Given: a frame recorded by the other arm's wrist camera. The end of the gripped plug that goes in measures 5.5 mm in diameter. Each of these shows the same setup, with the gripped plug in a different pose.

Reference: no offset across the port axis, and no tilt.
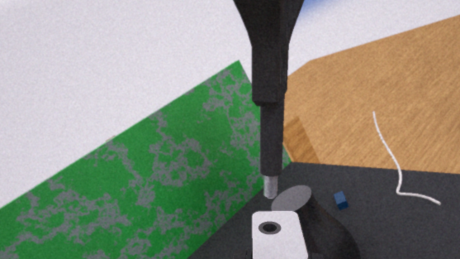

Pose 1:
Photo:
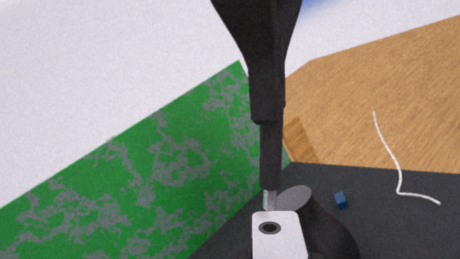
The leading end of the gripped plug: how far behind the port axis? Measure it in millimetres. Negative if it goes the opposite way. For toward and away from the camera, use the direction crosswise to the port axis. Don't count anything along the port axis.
0.0
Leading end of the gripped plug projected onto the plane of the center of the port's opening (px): (269, 227)
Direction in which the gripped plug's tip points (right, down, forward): [-0.03, 0.90, 0.44]

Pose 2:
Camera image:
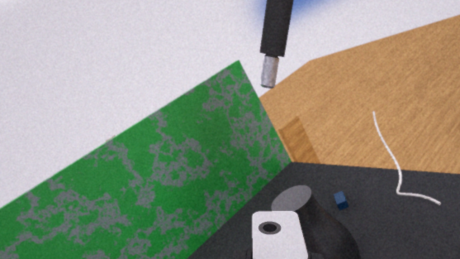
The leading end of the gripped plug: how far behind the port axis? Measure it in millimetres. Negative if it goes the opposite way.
1.7
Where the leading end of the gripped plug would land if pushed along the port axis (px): (265, 225)
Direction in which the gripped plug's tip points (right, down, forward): [-0.17, 0.93, 0.34]

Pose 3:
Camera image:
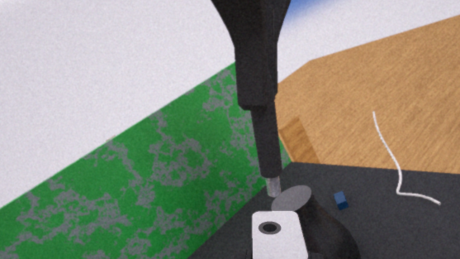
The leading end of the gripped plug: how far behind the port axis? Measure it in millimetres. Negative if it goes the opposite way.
-0.3
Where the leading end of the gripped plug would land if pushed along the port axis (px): (273, 228)
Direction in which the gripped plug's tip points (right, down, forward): [0.10, 0.82, 0.57]

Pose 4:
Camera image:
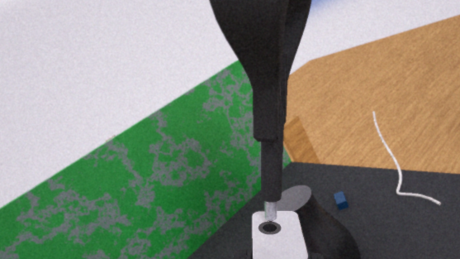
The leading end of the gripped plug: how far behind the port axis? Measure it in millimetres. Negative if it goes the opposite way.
2.9
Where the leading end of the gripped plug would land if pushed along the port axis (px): (270, 224)
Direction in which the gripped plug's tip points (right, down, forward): [-0.03, 0.89, 0.45]

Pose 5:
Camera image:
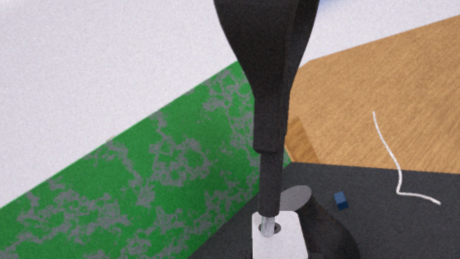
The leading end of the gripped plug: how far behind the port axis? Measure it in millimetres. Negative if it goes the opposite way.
-5.3
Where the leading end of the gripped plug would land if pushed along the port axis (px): (267, 235)
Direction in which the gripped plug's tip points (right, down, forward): [-0.06, 0.91, 0.41]

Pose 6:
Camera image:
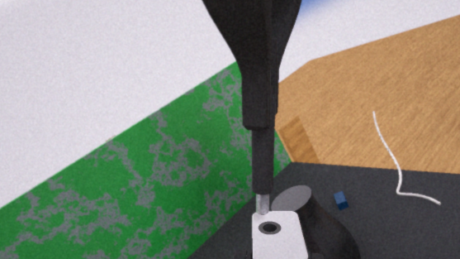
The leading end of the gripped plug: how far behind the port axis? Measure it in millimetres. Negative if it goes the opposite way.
0.7
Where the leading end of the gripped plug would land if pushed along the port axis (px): (262, 226)
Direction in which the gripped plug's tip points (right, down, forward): [-0.03, 0.90, 0.44]

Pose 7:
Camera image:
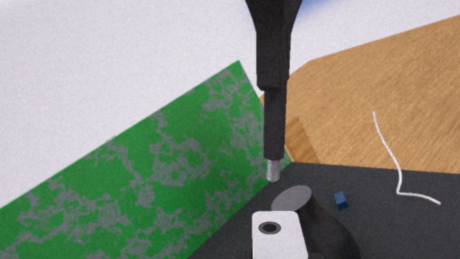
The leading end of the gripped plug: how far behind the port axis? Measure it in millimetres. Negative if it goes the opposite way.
8.1
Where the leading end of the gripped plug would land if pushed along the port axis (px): (272, 217)
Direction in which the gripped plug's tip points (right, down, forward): [-0.03, 0.90, 0.44]
